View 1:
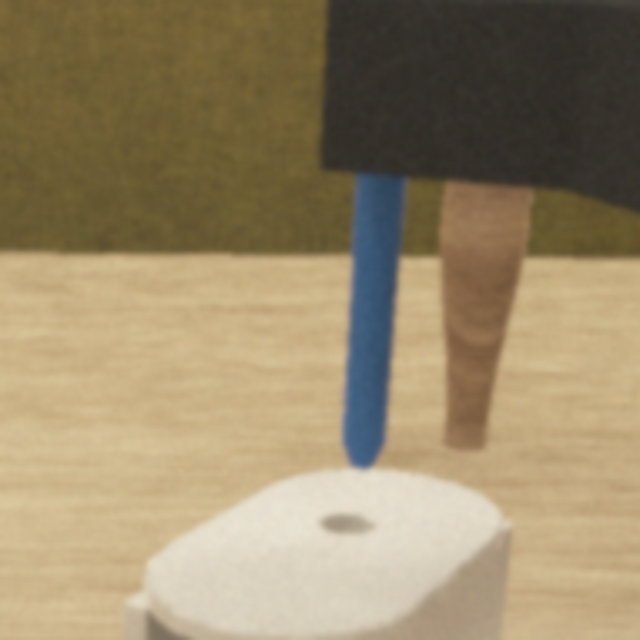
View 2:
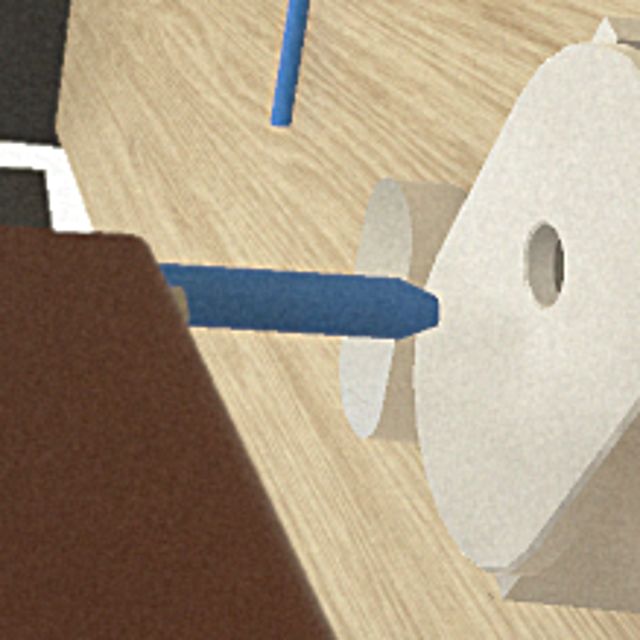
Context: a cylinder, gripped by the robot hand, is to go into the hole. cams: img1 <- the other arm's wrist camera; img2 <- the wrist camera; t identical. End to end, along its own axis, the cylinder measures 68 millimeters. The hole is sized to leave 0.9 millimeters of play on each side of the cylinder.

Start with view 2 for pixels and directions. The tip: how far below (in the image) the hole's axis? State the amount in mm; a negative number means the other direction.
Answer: 4.7

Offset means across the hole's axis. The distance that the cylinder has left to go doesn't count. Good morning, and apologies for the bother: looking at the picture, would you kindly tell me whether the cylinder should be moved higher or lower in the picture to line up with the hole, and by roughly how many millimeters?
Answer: Higher, by 4.7 mm

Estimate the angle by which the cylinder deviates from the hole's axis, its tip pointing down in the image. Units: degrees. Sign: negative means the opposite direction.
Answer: -2.2

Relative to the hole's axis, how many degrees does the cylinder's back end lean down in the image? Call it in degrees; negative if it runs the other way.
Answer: 2.2
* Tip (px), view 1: (361, 466)
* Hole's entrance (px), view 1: (347, 523)
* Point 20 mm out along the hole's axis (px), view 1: (356, 360)
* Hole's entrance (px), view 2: (542, 264)
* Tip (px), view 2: (434, 310)
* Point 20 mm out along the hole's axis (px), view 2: (309, 240)
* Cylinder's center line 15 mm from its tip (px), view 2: (258, 299)
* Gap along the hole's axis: 9.0 mm
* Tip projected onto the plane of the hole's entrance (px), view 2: (538, 321)
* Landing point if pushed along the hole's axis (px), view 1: (357, 538)

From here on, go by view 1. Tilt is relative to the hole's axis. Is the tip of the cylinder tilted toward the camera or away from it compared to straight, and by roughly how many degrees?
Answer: Away from the camera, 2.2°

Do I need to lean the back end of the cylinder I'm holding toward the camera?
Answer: No.
